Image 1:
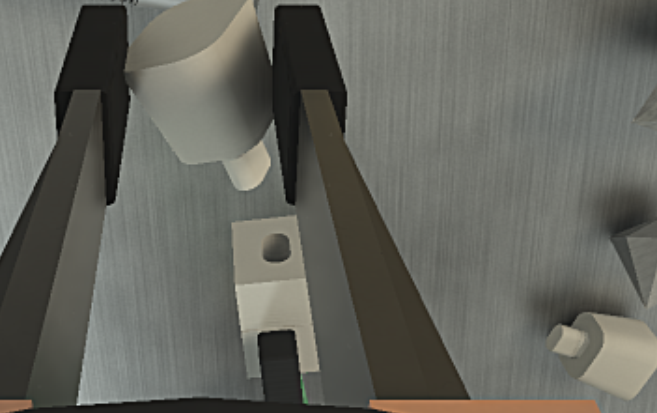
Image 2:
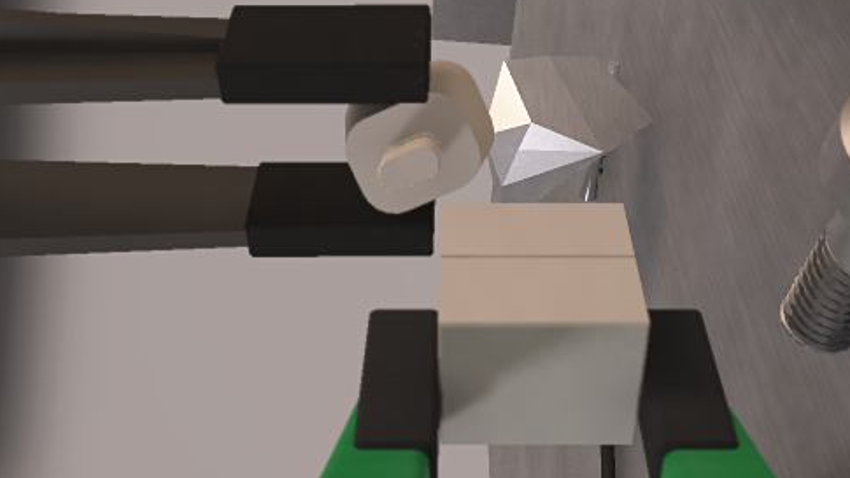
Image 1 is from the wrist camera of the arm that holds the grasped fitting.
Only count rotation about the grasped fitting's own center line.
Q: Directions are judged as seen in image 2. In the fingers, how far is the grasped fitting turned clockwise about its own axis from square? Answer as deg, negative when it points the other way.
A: -24
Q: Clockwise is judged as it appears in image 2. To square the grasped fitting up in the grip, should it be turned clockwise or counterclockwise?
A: Clockwise
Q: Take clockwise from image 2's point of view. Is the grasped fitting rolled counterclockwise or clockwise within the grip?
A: Counterclockwise
